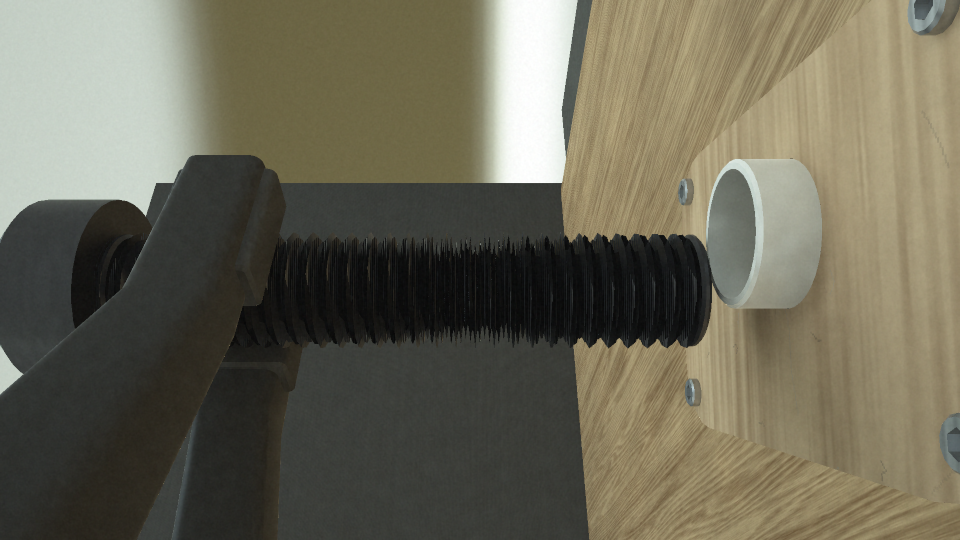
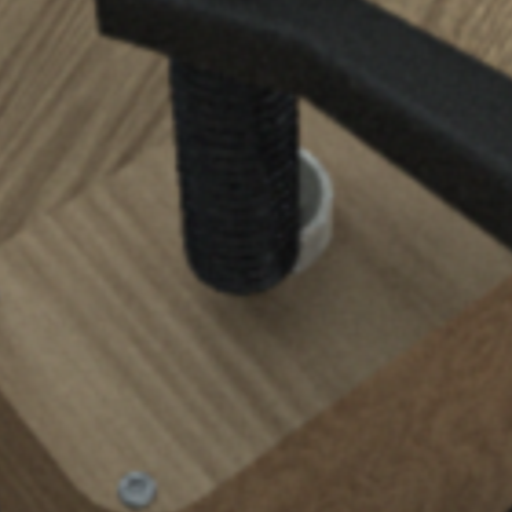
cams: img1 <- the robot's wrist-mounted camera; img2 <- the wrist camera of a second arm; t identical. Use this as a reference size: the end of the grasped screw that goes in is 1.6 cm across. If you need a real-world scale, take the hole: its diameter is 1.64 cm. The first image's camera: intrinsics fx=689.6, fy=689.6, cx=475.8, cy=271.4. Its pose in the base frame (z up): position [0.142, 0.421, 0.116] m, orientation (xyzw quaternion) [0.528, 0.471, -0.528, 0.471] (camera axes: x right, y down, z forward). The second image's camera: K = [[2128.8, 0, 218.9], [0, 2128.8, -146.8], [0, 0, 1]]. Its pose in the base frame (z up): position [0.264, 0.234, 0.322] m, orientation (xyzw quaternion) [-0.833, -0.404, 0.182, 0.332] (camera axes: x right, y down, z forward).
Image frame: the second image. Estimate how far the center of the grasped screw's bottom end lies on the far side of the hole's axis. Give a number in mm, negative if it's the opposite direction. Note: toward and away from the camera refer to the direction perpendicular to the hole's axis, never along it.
-10.1

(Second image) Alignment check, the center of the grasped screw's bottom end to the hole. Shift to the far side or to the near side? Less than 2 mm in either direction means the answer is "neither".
far side

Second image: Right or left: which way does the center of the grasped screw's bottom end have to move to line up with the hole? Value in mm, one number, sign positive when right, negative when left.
3.1
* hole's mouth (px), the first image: [729, 234]
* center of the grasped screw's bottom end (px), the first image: [694, 290]
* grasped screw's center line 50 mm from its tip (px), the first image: [330, 290]
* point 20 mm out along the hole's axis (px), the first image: [571, 234]
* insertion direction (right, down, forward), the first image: [1.00, 0.00, 0.00]
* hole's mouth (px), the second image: [262, 192]
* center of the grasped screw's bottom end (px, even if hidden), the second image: [242, 247]
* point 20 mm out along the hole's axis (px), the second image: [259, 101]
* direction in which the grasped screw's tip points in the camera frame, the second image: [0.04, 0.70, 0.71]
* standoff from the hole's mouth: 2.1 mm
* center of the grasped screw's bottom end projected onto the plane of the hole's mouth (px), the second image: [242, 256]
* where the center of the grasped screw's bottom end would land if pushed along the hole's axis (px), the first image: [709, 290]
